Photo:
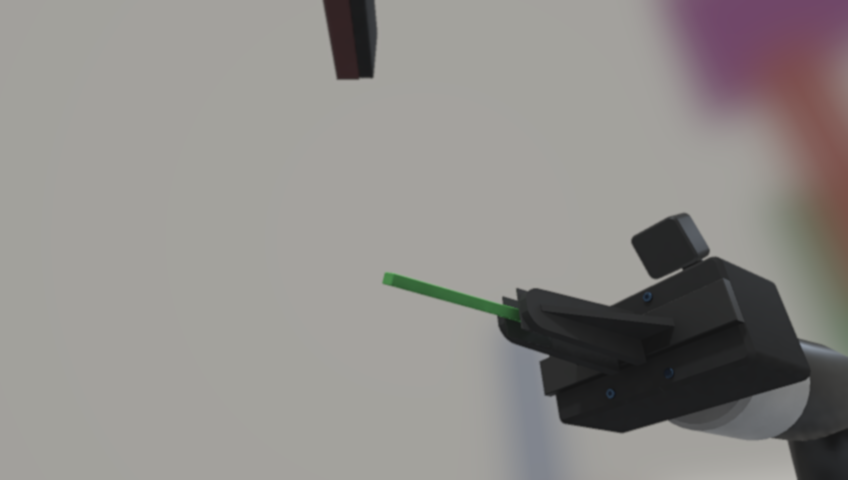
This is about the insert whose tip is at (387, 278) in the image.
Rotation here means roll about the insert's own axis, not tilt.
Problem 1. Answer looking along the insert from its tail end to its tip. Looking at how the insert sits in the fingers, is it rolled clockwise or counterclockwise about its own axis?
Counterclockwise
